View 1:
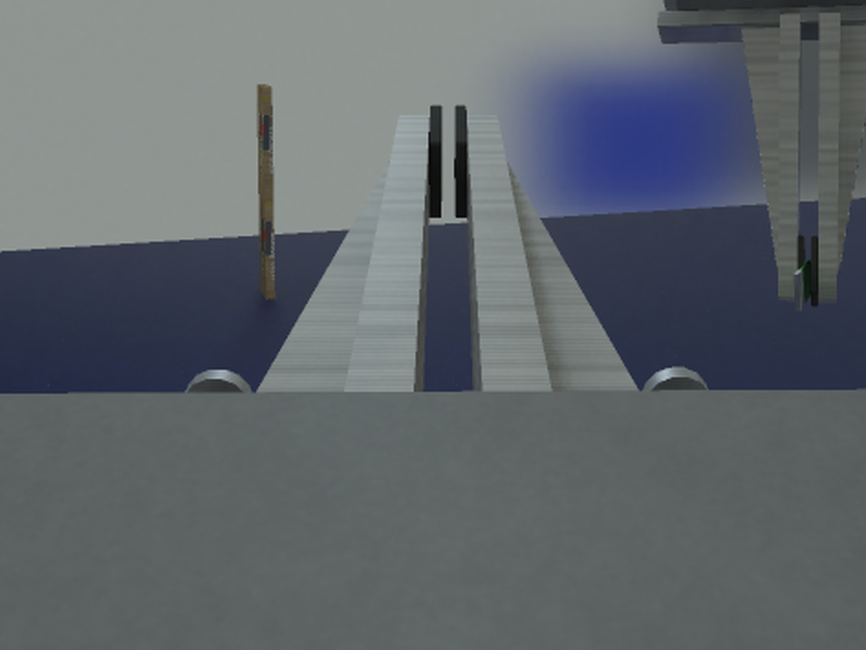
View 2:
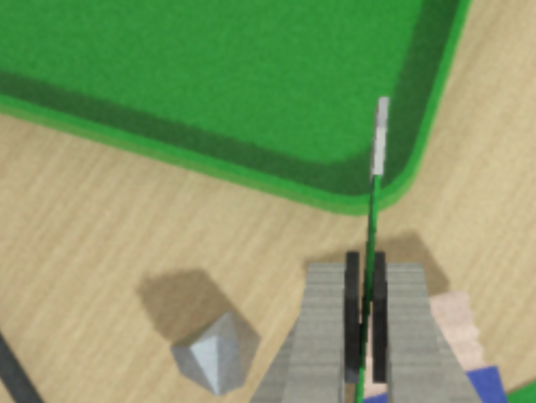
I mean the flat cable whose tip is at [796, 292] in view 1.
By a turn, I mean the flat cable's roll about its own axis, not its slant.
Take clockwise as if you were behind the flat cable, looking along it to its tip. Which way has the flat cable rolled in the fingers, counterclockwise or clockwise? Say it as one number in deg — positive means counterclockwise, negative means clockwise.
-3.3

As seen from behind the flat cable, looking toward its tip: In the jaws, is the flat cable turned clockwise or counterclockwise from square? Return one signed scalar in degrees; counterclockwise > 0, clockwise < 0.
-3.3

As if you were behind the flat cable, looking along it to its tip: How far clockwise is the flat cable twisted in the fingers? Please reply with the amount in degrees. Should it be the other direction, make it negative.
3.3
